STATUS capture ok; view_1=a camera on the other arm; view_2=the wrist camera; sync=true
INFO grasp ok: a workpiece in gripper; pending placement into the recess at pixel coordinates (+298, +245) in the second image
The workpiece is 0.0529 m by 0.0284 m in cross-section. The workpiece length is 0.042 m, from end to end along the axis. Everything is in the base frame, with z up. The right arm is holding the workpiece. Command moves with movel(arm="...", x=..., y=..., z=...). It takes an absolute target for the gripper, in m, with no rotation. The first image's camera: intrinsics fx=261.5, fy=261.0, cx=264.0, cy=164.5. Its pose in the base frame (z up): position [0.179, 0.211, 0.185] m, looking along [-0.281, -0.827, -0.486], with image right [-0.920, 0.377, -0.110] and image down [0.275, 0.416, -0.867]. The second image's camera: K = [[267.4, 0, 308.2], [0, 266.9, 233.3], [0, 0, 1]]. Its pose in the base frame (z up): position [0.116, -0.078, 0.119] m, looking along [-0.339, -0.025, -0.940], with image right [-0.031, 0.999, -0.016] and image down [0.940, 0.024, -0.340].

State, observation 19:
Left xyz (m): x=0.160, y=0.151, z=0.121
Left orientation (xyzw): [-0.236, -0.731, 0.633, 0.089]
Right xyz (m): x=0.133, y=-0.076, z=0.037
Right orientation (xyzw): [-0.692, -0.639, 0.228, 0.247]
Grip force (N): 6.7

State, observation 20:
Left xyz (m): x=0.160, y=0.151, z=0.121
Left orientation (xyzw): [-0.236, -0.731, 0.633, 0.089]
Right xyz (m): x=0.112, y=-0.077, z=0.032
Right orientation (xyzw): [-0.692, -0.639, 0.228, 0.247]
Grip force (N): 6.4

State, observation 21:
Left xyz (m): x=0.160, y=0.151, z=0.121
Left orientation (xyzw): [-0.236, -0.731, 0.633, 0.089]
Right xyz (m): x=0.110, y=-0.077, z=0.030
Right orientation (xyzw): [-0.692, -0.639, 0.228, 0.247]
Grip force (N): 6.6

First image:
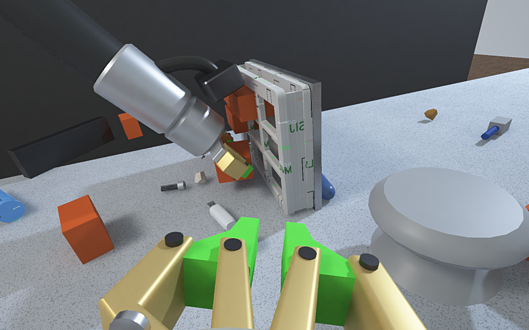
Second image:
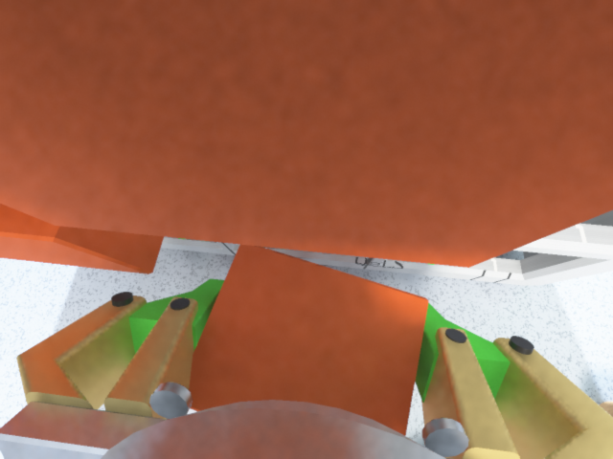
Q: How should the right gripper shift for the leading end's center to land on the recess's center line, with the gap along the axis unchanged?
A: movel(arm="right", x=0.109, y=-0.089, z=0.024)

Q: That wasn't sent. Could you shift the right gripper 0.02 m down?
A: movel(arm="right", x=0.110, y=-0.077, z=0.010)
